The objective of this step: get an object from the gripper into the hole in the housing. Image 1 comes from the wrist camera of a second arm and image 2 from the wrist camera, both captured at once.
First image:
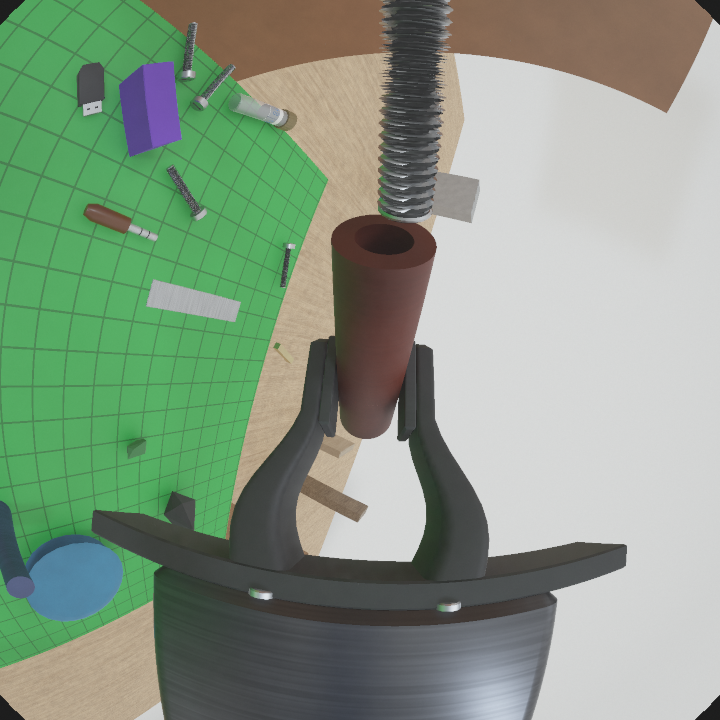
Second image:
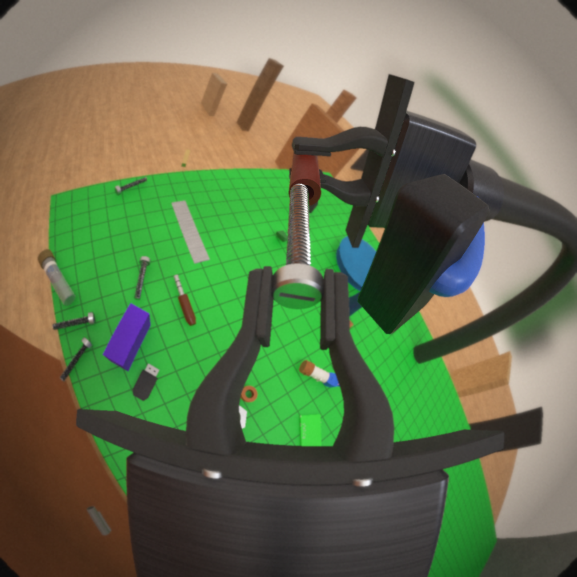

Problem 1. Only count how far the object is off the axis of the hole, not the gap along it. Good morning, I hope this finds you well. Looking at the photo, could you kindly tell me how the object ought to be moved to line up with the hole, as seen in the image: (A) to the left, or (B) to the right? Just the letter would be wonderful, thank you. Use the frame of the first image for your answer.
A
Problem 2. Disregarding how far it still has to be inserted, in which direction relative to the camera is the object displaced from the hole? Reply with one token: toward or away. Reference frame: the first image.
away
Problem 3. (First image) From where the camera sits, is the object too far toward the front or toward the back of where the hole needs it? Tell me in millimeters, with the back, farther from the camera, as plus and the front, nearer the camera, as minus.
+3.0 mm
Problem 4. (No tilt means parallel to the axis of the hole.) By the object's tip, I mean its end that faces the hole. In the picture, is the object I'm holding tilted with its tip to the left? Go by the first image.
No
